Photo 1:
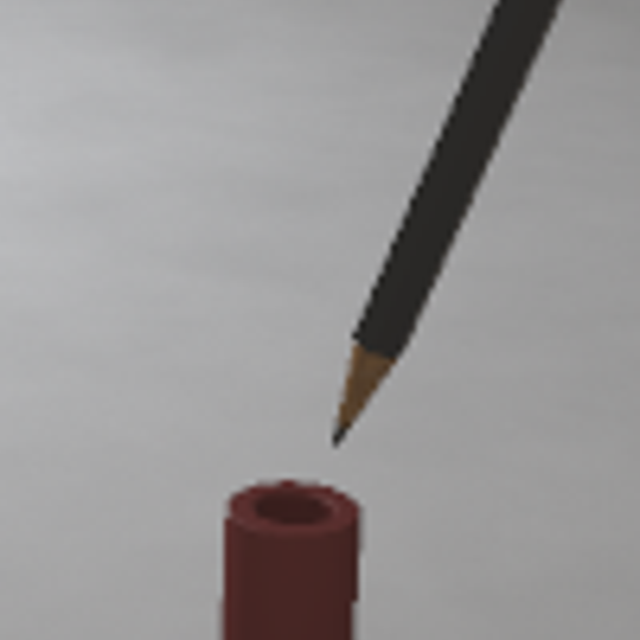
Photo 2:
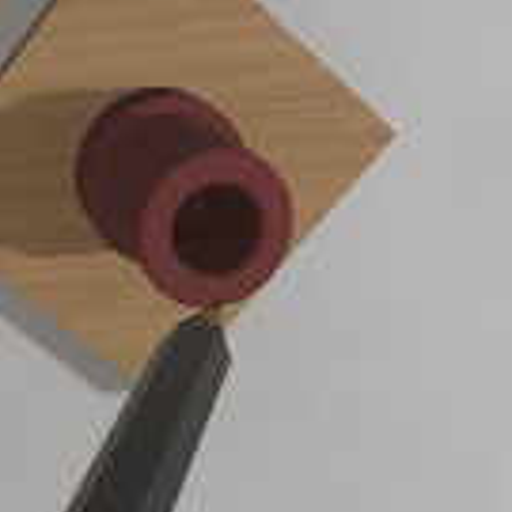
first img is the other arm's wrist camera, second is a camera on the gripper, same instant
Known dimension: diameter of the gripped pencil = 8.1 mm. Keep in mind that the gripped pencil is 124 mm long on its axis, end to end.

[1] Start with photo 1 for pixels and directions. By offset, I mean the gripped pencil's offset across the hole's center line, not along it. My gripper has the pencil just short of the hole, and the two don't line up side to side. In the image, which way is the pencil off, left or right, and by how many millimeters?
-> Right, 5.1 mm

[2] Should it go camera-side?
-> Yes.

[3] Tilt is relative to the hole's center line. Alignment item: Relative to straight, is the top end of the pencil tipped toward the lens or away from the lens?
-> The top end is tipped 13° toward the lens.

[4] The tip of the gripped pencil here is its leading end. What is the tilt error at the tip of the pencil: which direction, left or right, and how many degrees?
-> Left, 17°
